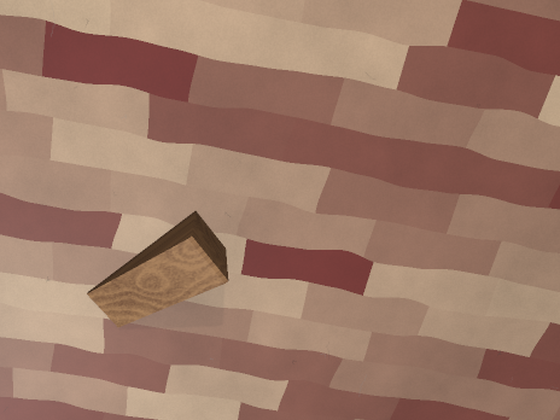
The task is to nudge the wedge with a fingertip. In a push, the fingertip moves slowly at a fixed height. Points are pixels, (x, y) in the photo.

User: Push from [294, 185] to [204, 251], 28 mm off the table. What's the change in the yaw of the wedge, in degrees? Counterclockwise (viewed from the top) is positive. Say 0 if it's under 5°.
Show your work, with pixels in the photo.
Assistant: In the photo, it goes mostly left.
The center of mass is at [168, 269]. Projected to the push's height, it's at [166, 278].
The push's line passes through the center of mass.
Pushing left, through the center of mass, slides it with almost no turn.
Answer: 0
